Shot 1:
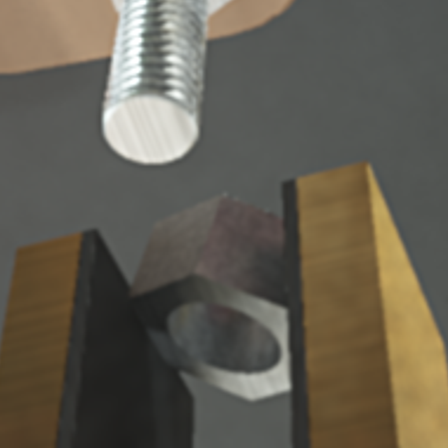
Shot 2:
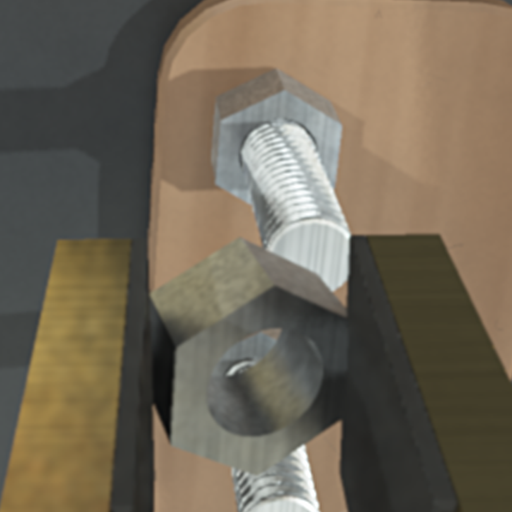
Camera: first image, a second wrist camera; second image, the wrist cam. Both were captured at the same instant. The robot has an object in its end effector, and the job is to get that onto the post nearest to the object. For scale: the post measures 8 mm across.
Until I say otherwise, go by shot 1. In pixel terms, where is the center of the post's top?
(149, 131)

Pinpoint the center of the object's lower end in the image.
(250, 256)

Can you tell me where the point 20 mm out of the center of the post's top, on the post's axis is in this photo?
(123, 343)

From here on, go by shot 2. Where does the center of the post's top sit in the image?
(312, 260)

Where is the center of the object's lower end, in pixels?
(230, 326)

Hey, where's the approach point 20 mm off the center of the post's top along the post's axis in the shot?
(363, 421)

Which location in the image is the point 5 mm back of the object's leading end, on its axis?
(255, 367)

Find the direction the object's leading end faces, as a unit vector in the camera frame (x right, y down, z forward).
[-0.30, -0.27, 0.92]

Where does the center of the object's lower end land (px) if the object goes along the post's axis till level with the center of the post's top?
(217, 237)

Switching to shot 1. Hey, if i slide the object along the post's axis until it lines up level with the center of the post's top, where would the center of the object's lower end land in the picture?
(254, 132)

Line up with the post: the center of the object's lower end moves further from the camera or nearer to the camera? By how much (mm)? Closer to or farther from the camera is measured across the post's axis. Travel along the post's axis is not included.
further, 0.9 mm

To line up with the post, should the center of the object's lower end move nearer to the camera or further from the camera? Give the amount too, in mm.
further, 0.9 mm

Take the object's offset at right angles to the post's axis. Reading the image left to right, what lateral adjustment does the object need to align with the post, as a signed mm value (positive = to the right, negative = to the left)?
-8.5 mm

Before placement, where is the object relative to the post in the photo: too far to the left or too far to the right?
It's too far to the right.

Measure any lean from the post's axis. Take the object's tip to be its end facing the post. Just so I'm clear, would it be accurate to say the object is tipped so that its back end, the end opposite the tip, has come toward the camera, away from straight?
No

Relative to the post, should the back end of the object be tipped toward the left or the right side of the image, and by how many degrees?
Toward the right side, 13 degrees

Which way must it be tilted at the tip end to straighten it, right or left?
left

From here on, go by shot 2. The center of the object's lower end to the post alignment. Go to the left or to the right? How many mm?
right, 7.4 mm

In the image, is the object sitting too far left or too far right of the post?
Left
